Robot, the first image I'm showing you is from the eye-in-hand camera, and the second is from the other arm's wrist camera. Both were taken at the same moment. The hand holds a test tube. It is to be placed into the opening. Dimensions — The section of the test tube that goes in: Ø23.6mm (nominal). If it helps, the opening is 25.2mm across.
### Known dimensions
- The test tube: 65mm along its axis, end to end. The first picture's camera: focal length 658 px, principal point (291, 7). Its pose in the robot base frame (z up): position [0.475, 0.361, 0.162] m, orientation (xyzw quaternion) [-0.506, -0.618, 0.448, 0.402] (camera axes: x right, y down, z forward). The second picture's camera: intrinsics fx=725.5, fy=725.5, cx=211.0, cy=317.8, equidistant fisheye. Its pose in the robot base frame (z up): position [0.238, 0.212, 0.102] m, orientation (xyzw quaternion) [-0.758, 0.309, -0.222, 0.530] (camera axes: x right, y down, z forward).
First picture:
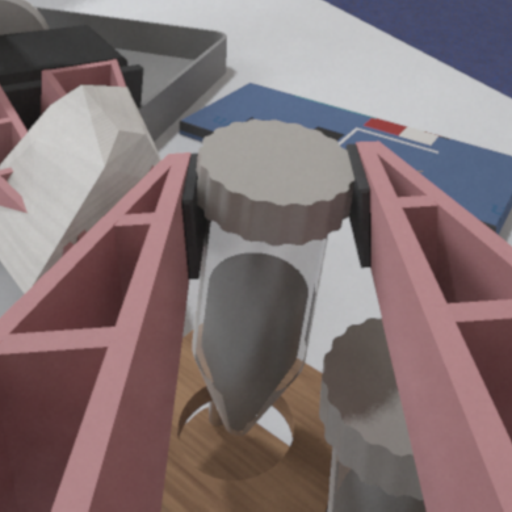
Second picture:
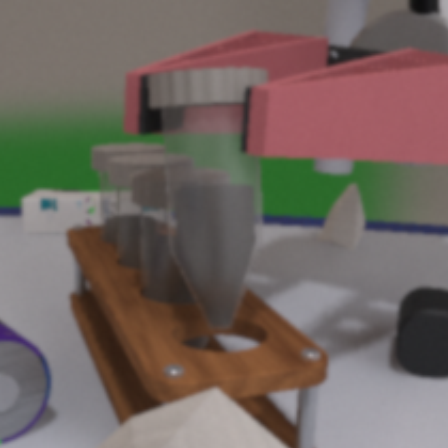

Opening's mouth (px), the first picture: (236, 424)
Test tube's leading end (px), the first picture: (238, 423)
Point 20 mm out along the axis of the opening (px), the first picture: (238, 349)
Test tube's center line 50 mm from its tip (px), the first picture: (267, 227)
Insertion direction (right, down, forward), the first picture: [-0.04, 0.96, 0.28]
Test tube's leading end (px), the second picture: (220, 326)
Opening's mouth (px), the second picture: (219, 333)
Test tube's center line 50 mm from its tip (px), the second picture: (210, 134)
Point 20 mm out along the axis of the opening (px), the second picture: (220, 259)
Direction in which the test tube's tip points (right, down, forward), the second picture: [0.05, 0.96, 0.26]
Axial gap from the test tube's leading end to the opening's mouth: 1.5 mm
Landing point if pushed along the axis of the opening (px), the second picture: (220, 332)
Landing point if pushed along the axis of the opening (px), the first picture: (237, 428)

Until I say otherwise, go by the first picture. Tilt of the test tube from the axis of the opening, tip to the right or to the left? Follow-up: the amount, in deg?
Left, 5°

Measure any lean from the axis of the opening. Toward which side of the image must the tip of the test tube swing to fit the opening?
Right

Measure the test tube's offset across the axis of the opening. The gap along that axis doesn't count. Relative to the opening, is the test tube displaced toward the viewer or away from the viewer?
Toward the viewer

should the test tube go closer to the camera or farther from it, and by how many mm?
farther from the camera, 0.9 mm

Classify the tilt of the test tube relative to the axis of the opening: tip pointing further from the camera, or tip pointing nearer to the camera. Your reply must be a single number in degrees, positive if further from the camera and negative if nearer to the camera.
+2

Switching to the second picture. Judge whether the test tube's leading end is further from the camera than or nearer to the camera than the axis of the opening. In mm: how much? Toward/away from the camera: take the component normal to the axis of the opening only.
Further, 1.0 mm

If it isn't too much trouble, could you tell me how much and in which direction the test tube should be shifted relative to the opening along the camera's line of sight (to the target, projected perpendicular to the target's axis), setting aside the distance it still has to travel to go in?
1.0 mm toward the camera

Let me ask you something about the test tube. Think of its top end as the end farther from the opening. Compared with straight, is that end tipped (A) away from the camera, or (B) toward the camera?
A

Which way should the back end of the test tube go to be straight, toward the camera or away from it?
Toward the camera, by 4°.
